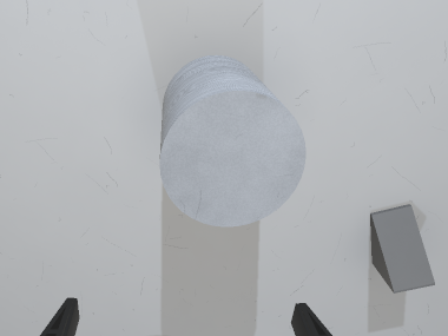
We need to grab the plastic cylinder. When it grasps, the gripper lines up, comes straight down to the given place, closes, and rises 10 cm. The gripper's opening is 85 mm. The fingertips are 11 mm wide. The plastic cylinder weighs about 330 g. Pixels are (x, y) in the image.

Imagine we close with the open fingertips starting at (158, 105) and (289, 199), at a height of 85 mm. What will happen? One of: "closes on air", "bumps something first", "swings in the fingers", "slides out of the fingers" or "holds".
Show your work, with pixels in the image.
Way in: clear.
The fingers overlap it by 13 mm from their tips.
Width at the pads: 68 mm
Once gripped, the pads press on it head-on.
Weight: about 330 g
Center of mass: (220, 132), 1 mm horizontally from the middle of where it's gripped
The pads can hold that.
Answer: holds
